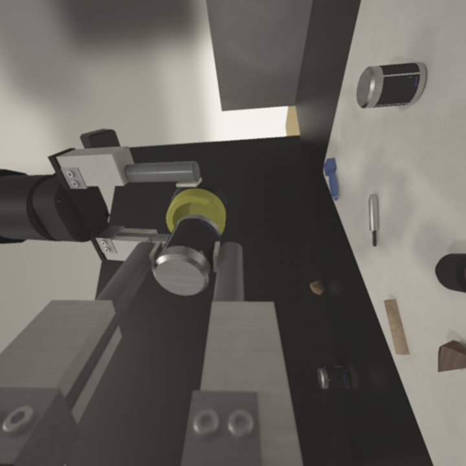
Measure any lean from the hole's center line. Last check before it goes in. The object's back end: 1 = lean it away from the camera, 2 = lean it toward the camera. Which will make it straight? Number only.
2
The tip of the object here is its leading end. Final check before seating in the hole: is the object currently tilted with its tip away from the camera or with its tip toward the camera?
It is tilted with its tip 2.8° toward the camera.
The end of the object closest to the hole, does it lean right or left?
It leans right.
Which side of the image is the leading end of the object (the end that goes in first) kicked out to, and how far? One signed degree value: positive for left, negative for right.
-5.1°
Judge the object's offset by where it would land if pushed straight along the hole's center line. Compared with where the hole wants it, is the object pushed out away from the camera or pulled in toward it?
Pulled in
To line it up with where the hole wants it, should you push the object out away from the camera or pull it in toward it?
Push out
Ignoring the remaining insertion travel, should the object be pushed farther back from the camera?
Yes.
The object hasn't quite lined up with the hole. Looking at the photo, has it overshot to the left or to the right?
It has overshot to the right.
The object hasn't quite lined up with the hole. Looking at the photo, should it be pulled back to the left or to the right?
It should be pulled back to the left.
